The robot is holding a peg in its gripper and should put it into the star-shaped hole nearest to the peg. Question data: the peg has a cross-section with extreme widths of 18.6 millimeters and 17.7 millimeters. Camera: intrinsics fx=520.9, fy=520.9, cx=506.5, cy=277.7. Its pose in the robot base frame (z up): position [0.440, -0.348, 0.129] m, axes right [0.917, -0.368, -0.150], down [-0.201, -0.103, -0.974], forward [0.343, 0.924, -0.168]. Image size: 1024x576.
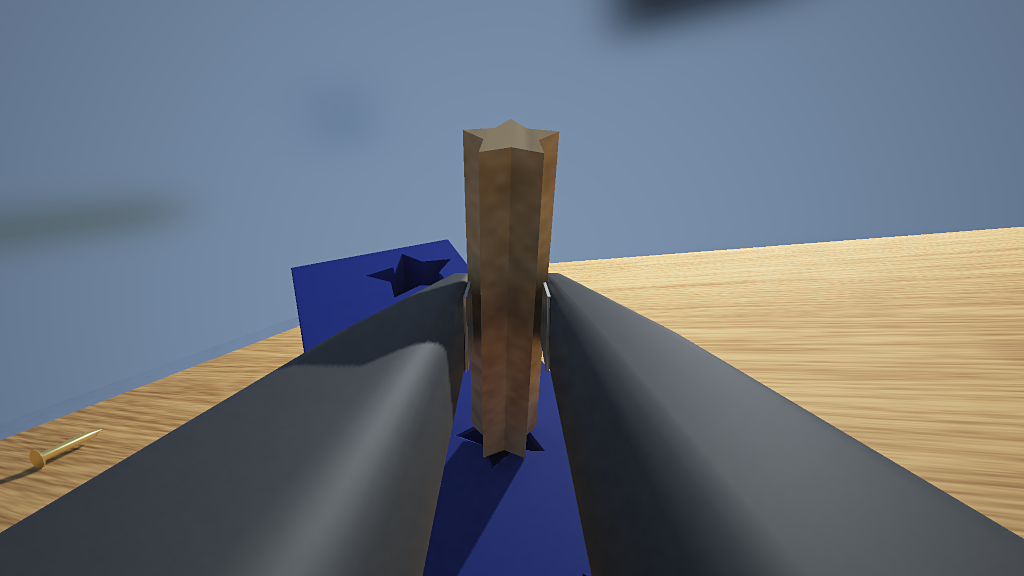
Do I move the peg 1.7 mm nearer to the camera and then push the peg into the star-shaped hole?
No. That move goes the wrong way. Tilt the peg's rear end 6° further from the camera, pivoting on its tip. Twist it 23° anticlockwise, as seen from its rear end. Shift the peg 1.7 mm further from the camera. Then slide it straight in.

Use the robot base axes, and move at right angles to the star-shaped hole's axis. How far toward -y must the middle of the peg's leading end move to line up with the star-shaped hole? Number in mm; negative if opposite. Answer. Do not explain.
-1.6

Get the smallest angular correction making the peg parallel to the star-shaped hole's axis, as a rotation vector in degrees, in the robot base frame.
[-6, 1, 0]

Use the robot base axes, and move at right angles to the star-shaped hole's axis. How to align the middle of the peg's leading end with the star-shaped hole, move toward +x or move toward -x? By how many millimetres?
+x, 0.3 mm

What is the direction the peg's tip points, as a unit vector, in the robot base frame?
[0.02, 0.46, -0.89]

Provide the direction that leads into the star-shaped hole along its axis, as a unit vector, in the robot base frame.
[0.00, 0.37, -0.93]
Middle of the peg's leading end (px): (504, 434)
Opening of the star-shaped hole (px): (502, 432)
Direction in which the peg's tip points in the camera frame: [-0.02, 0.81, 0.58]
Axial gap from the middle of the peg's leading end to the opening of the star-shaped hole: 1.1 mm
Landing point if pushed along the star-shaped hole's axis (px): (504, 436)
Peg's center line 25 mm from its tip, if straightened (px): (503, 365)
